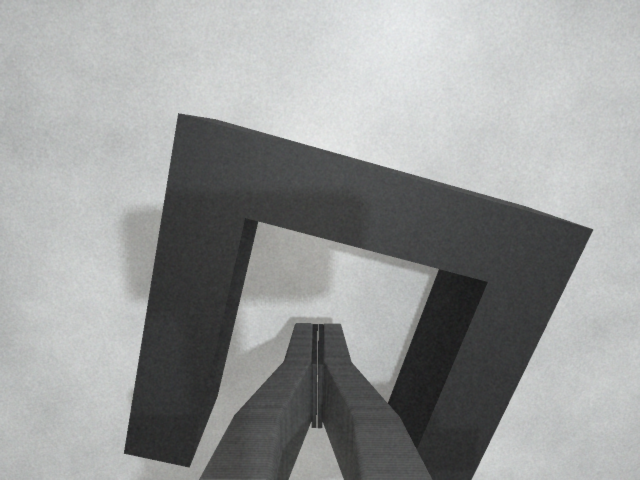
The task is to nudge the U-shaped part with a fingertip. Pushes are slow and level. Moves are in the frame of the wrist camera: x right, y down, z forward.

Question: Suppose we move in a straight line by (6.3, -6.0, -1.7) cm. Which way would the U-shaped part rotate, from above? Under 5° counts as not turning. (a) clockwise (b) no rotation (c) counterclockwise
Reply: c

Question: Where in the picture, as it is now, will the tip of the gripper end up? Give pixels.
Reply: (534, 161)
